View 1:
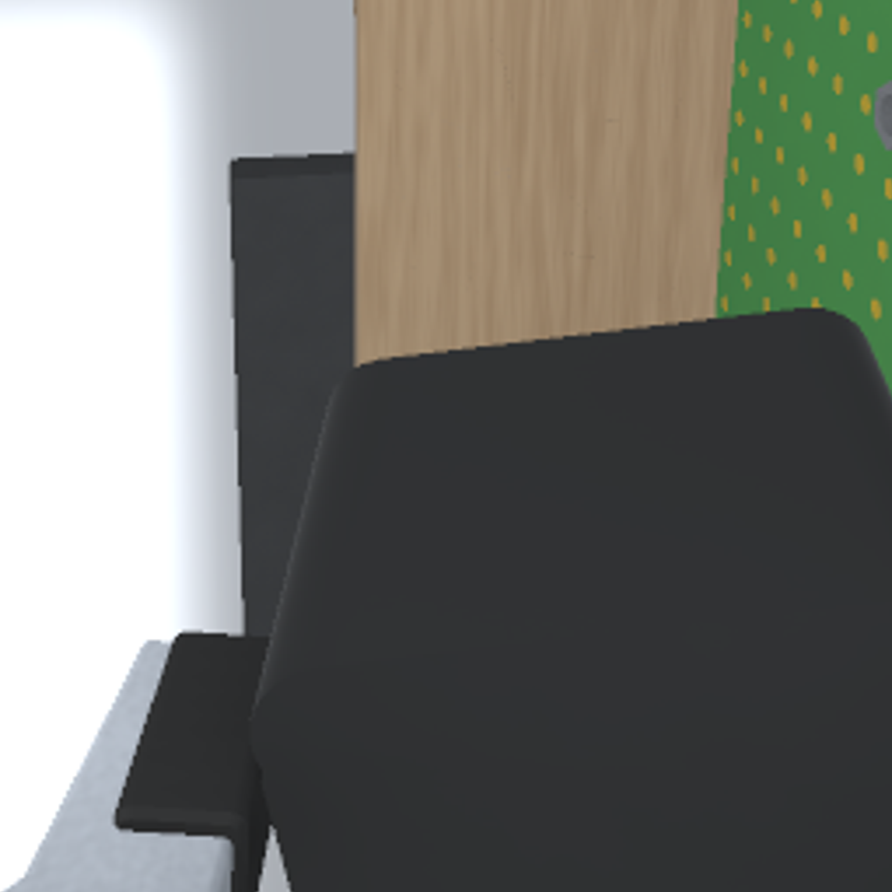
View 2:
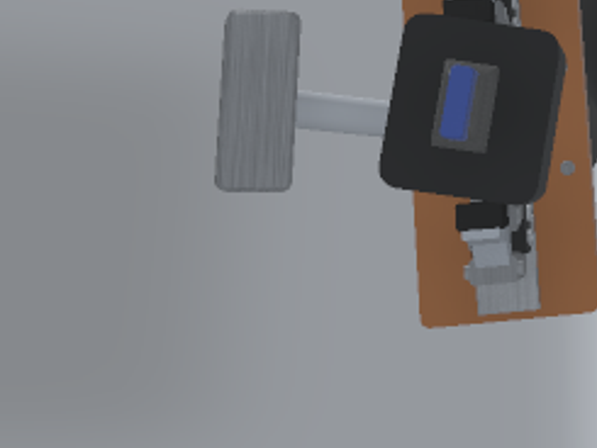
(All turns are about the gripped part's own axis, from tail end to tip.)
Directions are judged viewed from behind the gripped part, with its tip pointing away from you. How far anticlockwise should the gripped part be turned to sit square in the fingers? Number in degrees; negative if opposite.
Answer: -13
